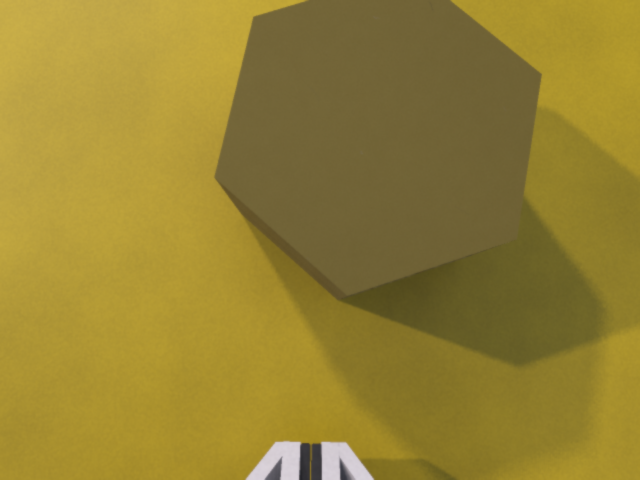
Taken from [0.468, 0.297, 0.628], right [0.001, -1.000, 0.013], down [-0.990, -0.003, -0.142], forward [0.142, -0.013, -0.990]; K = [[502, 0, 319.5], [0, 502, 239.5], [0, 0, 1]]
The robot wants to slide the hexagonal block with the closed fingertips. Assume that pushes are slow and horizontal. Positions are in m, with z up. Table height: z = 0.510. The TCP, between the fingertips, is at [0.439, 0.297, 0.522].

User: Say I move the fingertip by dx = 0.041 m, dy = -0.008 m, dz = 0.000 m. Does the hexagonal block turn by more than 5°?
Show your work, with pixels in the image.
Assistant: The push goes from [310, 454] to [349, 253].
In the image, it goes mostly up.
The center of mass is at [370, 154]. Projected to the push's height, it's at [368, 160].
The push's line passes through the center of mass.
Pushing up, through the center of mass, slides it with almost no turn.
Answer: No
